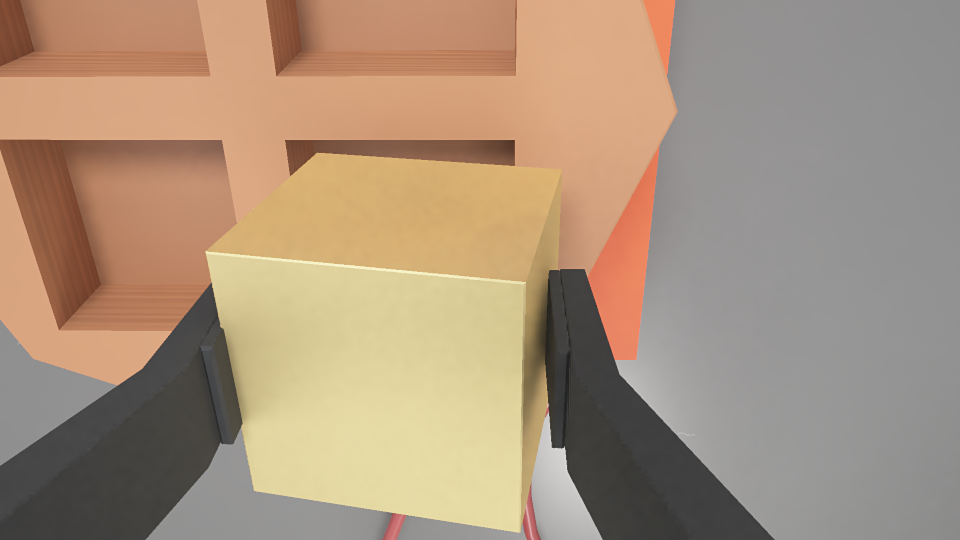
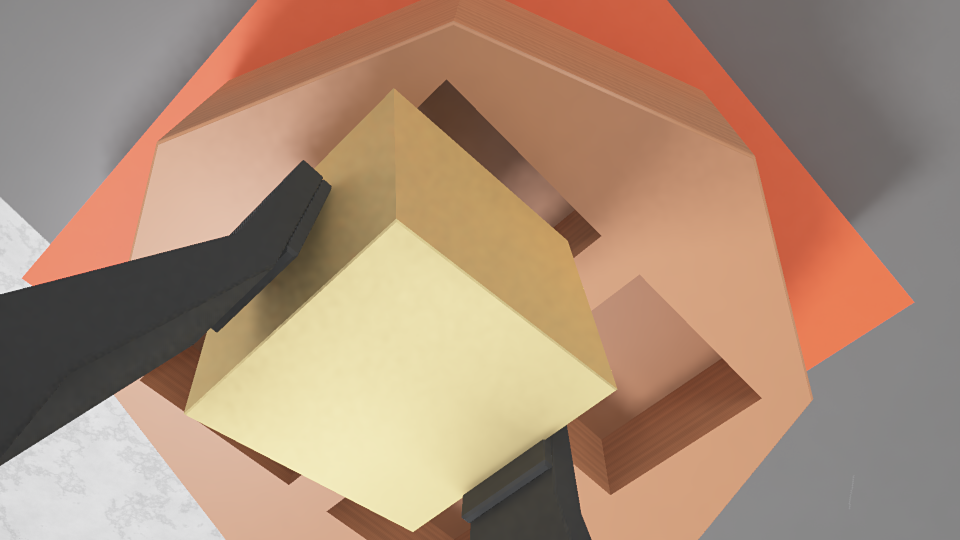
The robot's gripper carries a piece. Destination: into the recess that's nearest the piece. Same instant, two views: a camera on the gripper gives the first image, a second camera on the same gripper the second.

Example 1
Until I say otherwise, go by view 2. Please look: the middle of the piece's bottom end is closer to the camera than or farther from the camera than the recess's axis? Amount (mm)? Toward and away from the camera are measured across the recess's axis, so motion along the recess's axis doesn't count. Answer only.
closer, 3.0 mm
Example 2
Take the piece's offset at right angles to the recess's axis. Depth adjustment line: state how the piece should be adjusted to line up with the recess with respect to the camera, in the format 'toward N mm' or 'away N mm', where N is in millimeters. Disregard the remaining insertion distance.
away 3.0 mm
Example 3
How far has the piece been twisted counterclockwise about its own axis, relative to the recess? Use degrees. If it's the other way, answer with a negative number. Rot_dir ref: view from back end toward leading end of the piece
0.0
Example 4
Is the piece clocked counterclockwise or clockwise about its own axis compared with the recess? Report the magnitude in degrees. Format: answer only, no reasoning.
0.0°
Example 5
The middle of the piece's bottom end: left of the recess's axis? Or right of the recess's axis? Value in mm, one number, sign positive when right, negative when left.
-8.3
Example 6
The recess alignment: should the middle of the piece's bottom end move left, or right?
right
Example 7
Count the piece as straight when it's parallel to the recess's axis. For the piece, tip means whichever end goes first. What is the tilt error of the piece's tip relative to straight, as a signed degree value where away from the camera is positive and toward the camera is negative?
-5.9°
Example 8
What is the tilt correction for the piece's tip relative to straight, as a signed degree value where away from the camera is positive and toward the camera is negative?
+5.9°
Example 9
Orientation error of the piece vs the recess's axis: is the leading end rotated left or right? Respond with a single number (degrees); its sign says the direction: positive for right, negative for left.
-8.5
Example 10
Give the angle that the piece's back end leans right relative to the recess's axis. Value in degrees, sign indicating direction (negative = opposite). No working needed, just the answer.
8.5
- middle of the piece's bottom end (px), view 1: (440, 270)
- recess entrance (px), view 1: (405, 243)
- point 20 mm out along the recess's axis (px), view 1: (394, 290)
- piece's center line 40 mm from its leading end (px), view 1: (372, 398)
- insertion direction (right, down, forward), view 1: [0.03, -0.48, 0.88]
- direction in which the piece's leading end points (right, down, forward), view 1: [0.21, -0.47, 0.86]
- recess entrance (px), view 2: (447, 232)
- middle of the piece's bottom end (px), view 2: (401, 246)
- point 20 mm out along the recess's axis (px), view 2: (440, 278)
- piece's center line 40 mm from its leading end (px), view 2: (405, 399)
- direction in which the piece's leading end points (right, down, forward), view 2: [-0.10, -0.59, 0.80]
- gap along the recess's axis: 16.0 mm
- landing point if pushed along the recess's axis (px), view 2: (410, 211)
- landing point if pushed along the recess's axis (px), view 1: (446, 234)
